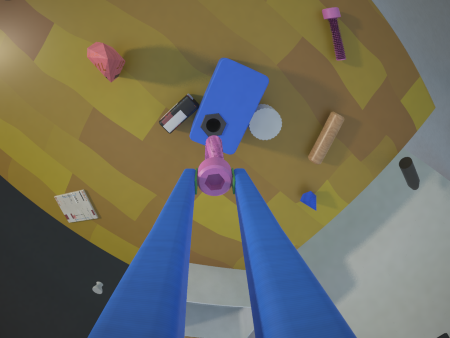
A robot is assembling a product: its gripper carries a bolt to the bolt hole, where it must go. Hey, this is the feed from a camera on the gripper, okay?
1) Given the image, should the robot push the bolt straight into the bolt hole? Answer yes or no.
Yes. It's lined up and straight, so slide it straight in.
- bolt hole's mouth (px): [213, 125]
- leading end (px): [213, 142]
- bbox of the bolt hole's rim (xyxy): [206, 118, 220, 132]
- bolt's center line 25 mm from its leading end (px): [214, 156]
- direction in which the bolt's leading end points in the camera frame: [-0.05, -0.45, 0.89]
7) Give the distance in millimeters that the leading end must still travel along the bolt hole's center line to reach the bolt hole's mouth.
Can't tell exactly from this far: about 32 to 55 mm. A closer look would help.
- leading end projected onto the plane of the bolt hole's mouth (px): [213, 125]
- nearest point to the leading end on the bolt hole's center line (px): [213, 142]
